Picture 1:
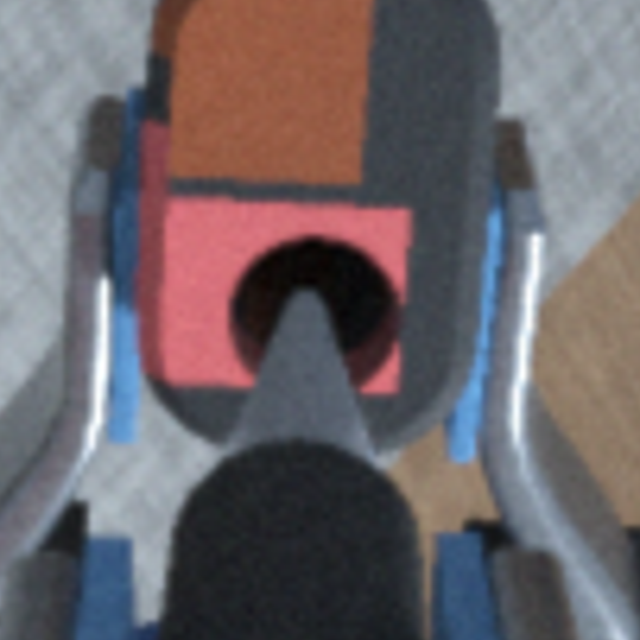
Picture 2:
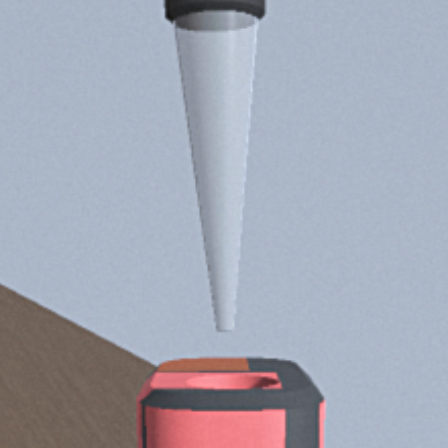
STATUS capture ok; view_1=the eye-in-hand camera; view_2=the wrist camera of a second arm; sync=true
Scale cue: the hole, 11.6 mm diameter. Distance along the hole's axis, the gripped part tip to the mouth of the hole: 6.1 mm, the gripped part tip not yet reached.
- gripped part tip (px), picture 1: (304, 306)
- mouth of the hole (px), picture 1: (314, 319)
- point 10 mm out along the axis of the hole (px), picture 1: (318, 369)
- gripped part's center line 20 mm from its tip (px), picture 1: (300, 415)
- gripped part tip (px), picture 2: (225, 330)
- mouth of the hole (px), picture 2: (232, 381)
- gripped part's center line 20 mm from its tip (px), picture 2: (219, 171)
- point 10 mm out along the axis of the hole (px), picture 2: (232, 300)
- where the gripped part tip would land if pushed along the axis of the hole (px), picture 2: (225, 378)
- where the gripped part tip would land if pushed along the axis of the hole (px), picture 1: (302, 277)

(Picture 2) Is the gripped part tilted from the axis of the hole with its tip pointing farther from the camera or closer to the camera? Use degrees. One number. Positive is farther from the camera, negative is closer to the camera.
0

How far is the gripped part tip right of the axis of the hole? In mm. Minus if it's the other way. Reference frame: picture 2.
-1.0

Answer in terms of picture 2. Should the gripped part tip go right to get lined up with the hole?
yes

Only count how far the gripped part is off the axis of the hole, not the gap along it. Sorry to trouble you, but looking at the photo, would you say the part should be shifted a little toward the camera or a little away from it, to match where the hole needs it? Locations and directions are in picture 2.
toward

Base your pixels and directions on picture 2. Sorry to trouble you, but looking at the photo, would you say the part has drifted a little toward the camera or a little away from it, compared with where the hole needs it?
away

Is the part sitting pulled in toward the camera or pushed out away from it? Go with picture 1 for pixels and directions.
Pulled in toward the camera, 2.9 mm.
